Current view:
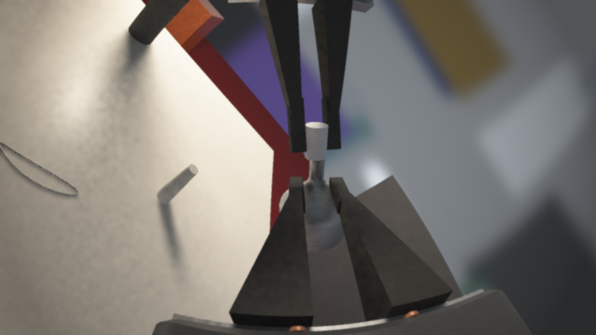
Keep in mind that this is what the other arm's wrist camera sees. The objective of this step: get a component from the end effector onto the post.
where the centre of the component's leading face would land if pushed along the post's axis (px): (315, 158)
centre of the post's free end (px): (317, 158)
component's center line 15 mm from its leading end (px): (316, 137)
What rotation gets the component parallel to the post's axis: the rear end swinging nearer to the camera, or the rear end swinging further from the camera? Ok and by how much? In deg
0.0°
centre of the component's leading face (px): (315, 156)
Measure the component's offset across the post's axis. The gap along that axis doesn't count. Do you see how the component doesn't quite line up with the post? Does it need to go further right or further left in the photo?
It needs to go further right.
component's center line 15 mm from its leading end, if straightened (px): (316, 137)
